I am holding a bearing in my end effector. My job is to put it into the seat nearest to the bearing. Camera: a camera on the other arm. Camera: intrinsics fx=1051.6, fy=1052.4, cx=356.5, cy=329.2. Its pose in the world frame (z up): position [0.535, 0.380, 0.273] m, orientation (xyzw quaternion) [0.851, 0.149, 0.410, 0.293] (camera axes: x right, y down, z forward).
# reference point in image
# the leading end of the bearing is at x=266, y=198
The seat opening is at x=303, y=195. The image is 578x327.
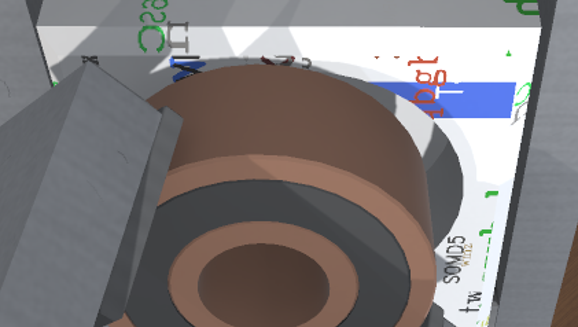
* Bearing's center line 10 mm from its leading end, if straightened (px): x=262, y=266
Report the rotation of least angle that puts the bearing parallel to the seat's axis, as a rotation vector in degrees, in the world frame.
[4, 1, 2]
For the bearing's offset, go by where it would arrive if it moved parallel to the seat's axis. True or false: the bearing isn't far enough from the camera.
True
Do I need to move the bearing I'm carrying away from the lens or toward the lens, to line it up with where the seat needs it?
I need to move it away from the lens.
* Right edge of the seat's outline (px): x=461, y=205
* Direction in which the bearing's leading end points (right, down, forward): [-0.03, -0.77, 0.64]
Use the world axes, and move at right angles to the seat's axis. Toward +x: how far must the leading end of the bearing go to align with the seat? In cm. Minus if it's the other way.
0.39
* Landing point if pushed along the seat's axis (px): x=267, y=183
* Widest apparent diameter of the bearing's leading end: 323 px
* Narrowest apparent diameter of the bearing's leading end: 238 px
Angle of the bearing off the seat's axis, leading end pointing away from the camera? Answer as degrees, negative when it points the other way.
4
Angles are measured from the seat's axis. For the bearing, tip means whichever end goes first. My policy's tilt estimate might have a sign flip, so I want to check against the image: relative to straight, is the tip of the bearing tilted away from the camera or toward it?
The tip is tilted away from the camera.
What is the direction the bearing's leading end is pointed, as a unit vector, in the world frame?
[0.47, 0.34, -0.81]
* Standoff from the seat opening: 0.23 cm
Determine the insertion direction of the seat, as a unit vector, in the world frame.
[0.45, 0.41, -0.79]
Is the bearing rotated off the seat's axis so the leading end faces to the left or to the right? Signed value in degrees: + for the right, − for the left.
-1
